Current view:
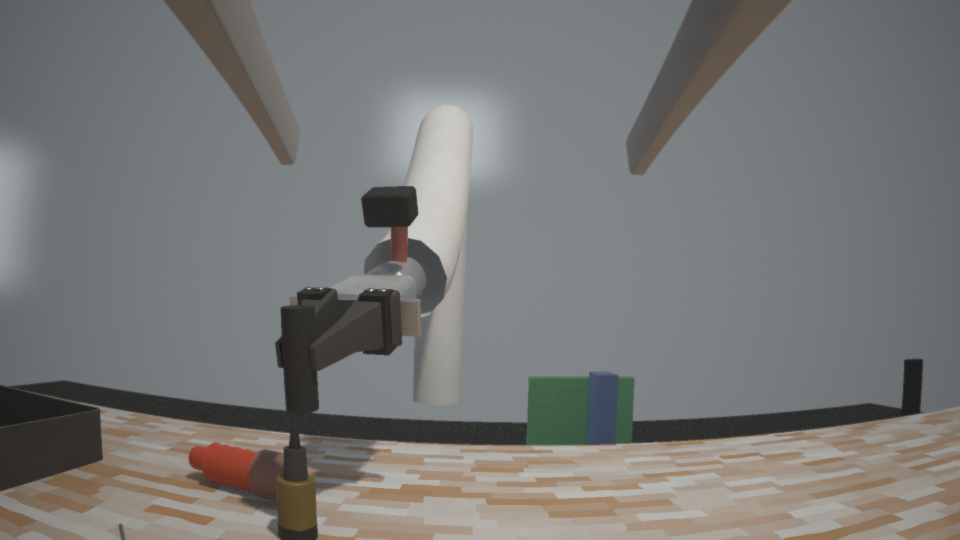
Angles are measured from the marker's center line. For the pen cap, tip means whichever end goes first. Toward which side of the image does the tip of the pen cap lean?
Right
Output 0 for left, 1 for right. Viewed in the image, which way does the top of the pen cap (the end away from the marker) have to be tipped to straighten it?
1
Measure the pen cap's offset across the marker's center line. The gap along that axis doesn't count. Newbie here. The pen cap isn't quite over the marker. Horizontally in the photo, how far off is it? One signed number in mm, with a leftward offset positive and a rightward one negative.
-4 mm
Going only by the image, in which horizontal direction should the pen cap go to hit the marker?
Leftward
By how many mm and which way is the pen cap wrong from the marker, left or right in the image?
4 mm right
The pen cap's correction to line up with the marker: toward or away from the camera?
Toward
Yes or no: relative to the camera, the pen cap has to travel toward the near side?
Yes
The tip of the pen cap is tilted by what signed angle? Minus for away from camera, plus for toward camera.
-7.0°
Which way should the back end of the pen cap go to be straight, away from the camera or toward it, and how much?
Away from the camera, 7.0 degrees.
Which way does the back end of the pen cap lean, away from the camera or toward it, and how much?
Toward the camera, 7.0 degrees.
